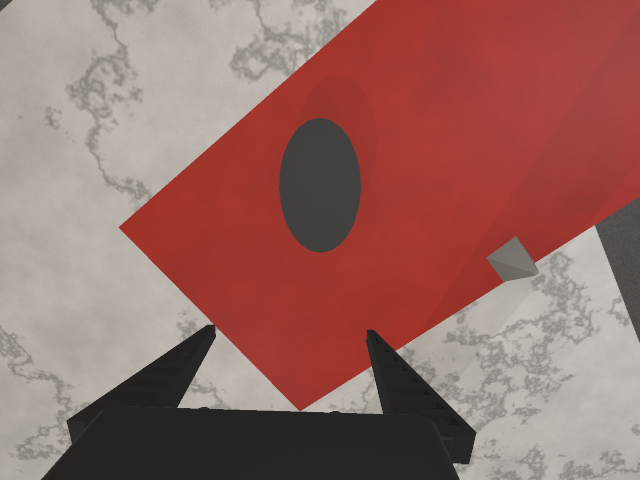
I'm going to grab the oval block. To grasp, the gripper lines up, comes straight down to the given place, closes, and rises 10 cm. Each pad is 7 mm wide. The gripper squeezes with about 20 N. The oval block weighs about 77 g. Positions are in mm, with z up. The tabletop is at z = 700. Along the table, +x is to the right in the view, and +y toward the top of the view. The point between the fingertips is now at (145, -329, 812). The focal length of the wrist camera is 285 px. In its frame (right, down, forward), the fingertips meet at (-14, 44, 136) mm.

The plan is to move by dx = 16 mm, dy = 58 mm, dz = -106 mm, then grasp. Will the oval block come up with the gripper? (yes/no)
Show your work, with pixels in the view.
Open fingertips: (277, 187) and (369, 191)
Their height above the table: 6 mm
Way in: clear.
The fingers overlap it by 12 mm from their tips.
Width at the pads: 60 mm
Once gripped, the pads press on it head-on.
Weight: about 77 g
Center of mass: (320, 188), 1 mm horizontally from the middle of where it's gripped
The pads can hold that.
Answer: yes
